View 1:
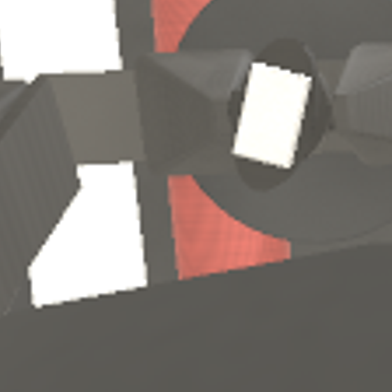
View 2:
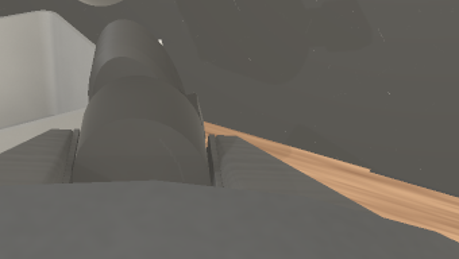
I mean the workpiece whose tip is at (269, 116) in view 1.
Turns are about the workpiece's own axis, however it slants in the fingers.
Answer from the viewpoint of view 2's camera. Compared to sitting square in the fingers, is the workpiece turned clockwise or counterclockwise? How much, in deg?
Counterclockwise, 18°
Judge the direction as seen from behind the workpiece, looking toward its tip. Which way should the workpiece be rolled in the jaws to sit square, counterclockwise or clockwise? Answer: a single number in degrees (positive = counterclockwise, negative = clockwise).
-18
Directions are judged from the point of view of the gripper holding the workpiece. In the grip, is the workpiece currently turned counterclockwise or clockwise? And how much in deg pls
Counterclockwise, 18°
